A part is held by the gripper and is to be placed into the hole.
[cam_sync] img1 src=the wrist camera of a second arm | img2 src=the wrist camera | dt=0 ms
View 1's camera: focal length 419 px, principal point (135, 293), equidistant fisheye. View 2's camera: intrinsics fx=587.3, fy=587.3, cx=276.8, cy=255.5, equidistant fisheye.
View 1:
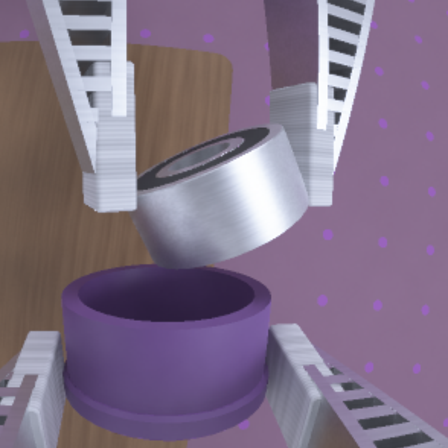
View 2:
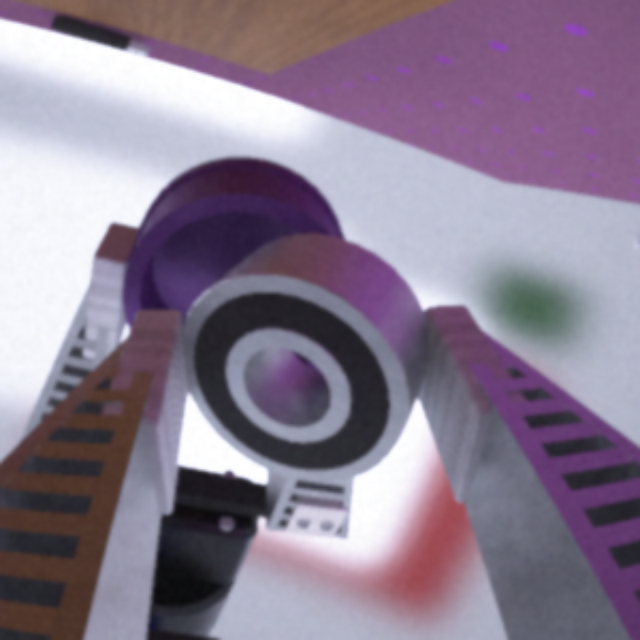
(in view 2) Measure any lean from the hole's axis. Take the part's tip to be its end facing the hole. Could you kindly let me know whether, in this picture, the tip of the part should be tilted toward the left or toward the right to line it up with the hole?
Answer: The tip should be tilted toward the left.

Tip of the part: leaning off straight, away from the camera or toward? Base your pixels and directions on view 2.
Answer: Away

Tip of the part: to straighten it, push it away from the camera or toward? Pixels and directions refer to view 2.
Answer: Toward

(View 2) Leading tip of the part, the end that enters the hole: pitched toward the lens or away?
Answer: Away

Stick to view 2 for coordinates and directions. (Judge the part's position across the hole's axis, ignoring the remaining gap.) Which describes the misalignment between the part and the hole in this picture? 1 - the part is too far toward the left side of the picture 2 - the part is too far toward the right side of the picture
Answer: 2

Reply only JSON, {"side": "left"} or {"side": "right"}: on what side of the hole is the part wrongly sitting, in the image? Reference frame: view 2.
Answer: {"side": "right"}
